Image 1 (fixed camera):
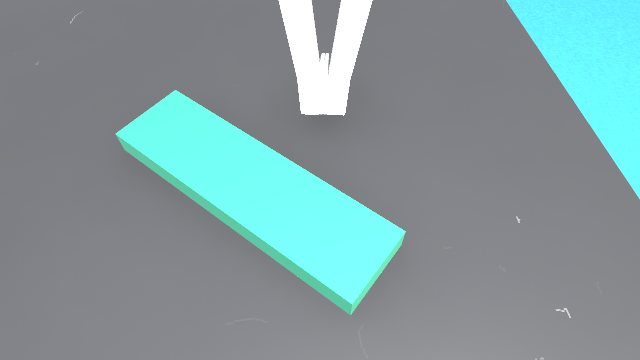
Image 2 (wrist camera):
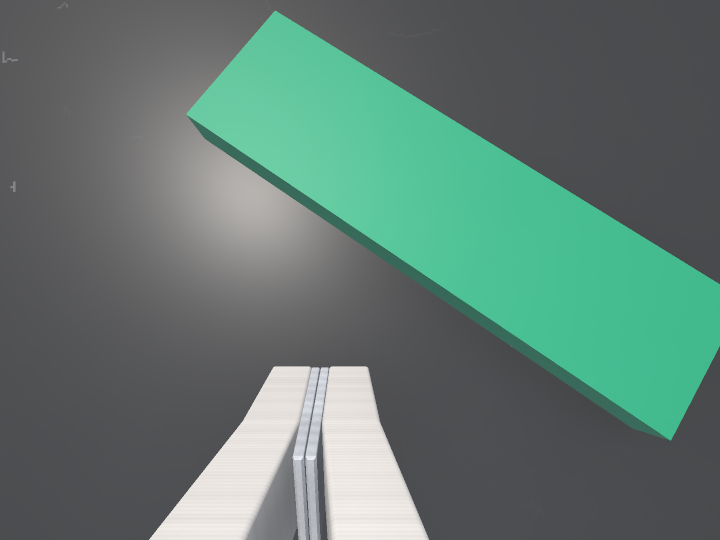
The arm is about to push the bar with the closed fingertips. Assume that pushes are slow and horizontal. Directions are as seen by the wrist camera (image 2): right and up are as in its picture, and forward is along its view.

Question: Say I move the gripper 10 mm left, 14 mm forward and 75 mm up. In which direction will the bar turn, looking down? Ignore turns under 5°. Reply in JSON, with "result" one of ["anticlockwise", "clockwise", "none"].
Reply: {"result": "clockwise"}
